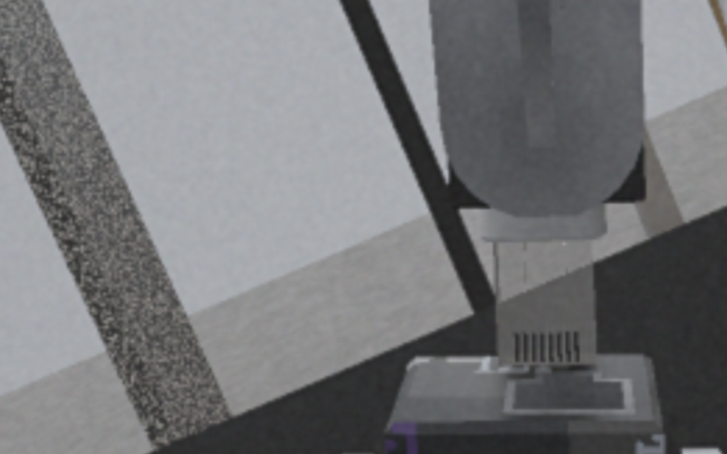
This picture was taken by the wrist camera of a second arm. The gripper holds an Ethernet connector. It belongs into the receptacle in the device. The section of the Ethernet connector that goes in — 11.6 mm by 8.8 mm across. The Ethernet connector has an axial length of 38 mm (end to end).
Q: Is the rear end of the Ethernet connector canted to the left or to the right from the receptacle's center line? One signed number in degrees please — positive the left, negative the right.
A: 0
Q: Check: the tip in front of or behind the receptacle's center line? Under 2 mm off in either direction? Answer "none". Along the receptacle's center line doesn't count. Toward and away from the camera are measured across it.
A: Behind
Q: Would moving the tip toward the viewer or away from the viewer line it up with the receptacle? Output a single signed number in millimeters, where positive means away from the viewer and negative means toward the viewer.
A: -8.4
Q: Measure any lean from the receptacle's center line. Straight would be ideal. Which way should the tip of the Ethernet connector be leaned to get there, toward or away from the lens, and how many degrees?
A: Away from the lens, 9°
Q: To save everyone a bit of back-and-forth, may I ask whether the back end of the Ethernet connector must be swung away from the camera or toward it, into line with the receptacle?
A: Toward
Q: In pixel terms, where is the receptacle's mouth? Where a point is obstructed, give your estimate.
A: (568, 396)
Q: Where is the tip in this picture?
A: (548, 359)
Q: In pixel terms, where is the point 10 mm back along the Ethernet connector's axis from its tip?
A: (544, 276)
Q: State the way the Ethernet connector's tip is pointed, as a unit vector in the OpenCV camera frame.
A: [0.04, 1.00, -0.01]
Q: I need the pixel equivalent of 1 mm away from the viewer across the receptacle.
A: 3.7
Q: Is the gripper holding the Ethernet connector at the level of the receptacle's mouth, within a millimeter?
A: Yes
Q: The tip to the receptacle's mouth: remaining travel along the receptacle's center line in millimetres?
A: 1.0 mm
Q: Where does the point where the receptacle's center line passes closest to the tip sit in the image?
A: (568, 387)
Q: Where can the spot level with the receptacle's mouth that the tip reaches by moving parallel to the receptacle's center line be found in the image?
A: (548, 367)
